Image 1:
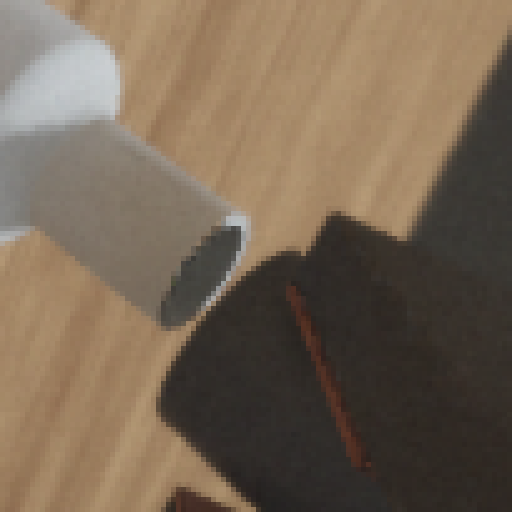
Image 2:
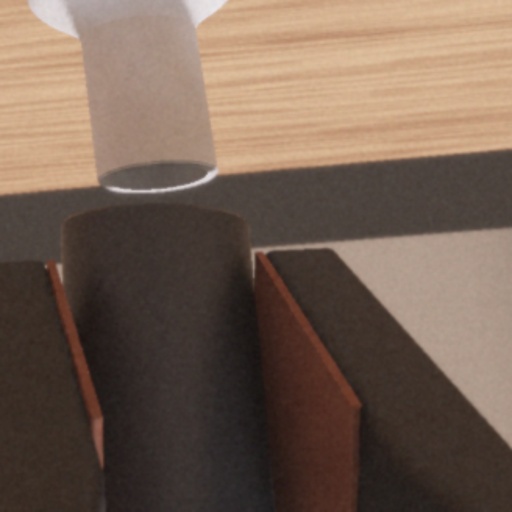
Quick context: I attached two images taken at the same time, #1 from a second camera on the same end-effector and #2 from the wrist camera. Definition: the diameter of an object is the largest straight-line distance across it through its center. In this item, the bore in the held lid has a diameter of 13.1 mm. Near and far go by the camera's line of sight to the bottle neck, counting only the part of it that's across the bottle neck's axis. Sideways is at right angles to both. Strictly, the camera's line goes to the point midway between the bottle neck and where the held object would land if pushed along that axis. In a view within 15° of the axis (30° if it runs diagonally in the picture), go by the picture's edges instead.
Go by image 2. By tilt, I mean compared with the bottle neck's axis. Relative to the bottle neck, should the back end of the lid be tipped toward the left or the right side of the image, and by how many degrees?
Toward the right side, 4.3 degrees

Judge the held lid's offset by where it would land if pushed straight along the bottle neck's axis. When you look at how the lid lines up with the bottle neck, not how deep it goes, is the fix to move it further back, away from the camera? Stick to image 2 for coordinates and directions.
Yes

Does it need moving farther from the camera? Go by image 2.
Yes.

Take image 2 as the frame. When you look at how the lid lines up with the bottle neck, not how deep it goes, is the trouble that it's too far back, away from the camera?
No

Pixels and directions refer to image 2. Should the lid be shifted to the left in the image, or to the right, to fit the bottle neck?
It should be shifted to the right.

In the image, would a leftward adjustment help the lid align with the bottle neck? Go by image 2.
No

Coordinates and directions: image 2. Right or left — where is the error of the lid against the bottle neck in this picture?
Left
